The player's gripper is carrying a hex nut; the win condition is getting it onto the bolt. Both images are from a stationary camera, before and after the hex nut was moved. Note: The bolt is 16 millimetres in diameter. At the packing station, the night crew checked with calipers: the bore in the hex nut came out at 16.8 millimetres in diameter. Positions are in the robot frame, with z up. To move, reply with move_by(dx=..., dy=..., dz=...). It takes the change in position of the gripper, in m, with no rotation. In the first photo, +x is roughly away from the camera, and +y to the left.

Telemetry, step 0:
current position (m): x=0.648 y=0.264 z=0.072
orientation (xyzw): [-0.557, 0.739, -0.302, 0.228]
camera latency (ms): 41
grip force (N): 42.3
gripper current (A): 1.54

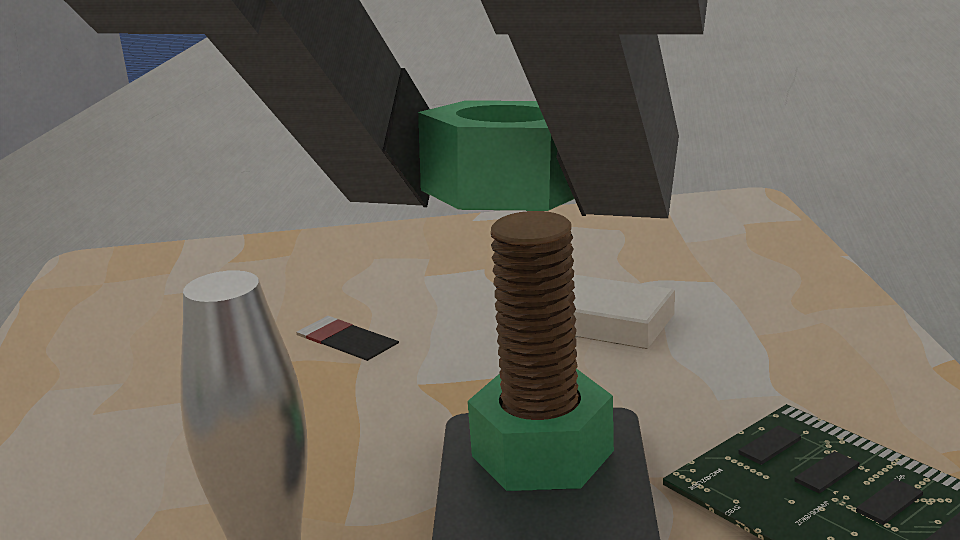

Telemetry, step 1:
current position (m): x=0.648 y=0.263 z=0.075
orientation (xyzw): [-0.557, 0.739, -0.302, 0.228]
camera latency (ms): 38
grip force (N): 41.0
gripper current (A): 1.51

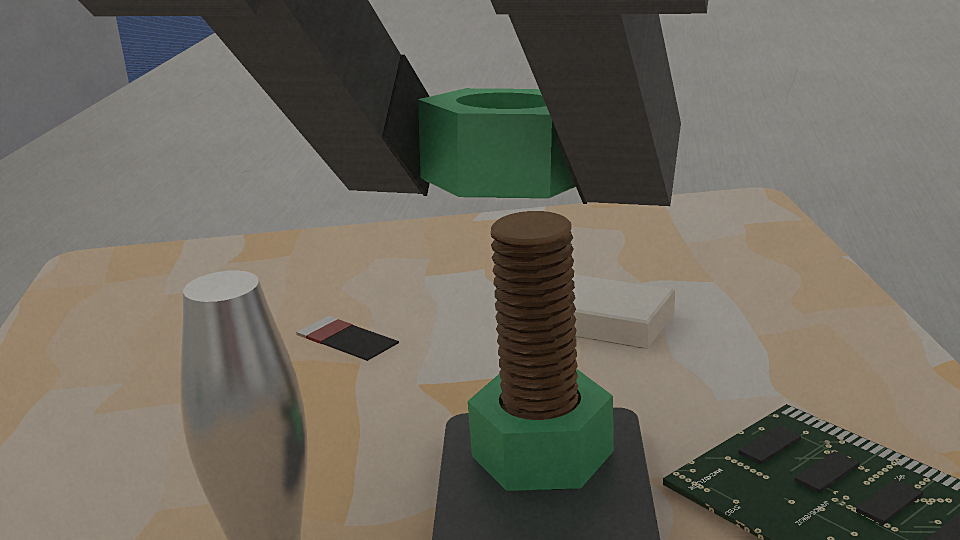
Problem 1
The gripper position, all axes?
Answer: x=0.648 y=0.263 z=0.075
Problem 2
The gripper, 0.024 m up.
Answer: move_by(dx=0.000, dy=0.000, dz=0.024)
